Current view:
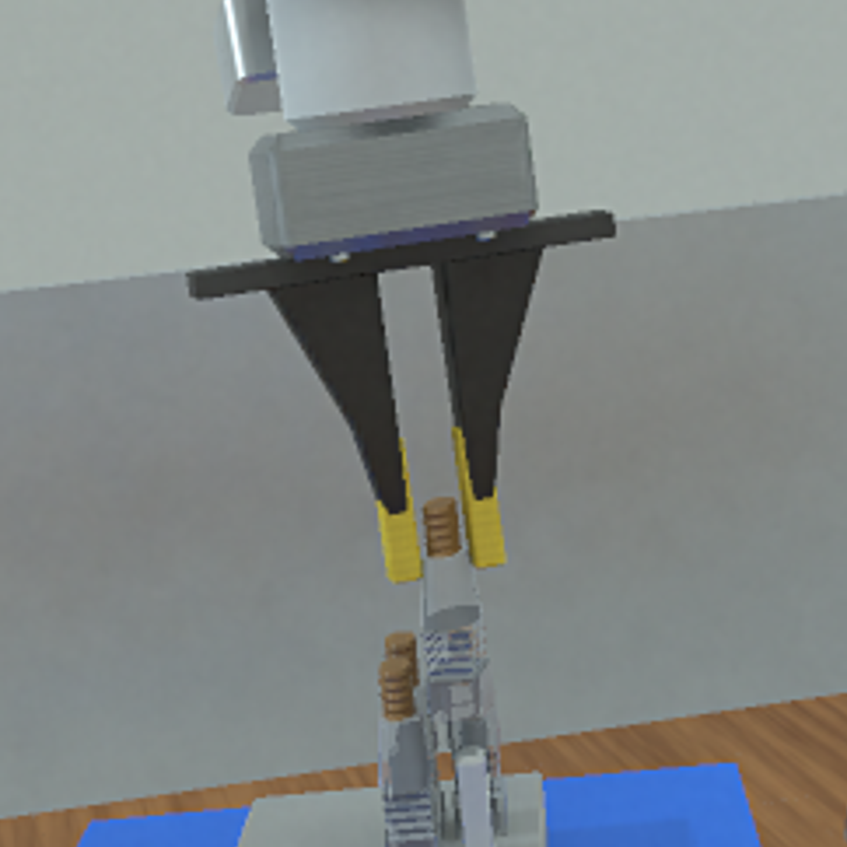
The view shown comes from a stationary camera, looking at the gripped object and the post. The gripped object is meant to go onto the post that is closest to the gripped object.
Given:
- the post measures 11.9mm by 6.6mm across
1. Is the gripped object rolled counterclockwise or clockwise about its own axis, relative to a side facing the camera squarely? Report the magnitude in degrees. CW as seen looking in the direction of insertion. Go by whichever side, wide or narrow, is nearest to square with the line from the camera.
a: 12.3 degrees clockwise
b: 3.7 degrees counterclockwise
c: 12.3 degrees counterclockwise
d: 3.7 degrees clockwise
a
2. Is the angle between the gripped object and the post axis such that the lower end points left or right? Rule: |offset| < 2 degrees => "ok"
ok
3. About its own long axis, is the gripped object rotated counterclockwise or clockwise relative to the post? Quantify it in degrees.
Clockwise, 9.5 degrees
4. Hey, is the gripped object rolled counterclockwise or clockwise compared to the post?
Clockwise
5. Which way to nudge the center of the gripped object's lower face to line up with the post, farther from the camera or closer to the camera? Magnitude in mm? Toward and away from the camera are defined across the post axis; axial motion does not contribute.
Hard to tell from this view: somewhere between 5.0 mm closer and 9.0 mm farther. I'd look again from closer, or from another side.
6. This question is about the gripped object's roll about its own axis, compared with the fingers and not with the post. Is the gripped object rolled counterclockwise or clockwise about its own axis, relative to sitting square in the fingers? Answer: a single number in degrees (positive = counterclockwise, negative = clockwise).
-22.9
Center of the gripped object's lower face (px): [463, 711]
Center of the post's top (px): [470, 751]
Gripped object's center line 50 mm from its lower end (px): [439, 505]
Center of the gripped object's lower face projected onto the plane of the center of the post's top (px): [467, 754]
